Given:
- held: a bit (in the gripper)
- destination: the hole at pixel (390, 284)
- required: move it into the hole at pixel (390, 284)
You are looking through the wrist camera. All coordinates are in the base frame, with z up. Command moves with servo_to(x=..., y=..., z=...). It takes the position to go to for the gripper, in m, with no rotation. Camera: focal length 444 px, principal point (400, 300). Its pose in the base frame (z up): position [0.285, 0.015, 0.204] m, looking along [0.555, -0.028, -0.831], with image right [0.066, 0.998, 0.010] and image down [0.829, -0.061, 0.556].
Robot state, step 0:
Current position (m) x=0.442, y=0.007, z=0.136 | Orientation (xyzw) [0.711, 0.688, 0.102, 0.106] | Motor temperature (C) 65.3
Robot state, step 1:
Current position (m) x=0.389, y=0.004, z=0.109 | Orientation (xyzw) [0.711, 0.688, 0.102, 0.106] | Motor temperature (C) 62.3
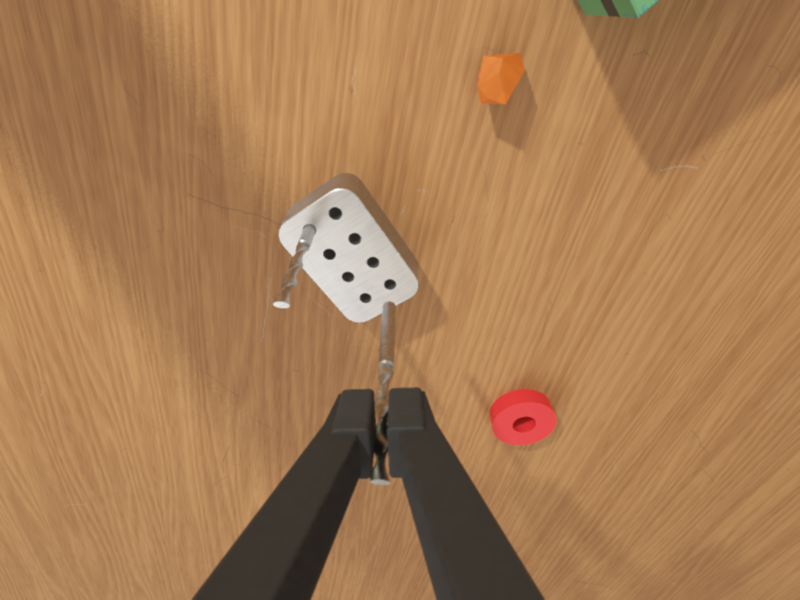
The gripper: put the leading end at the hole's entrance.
servo_to(x=0.399, y=0.003, z=0.076)
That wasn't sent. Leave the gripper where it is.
servo_to(x=0.389, y=0.004, z=0.109)
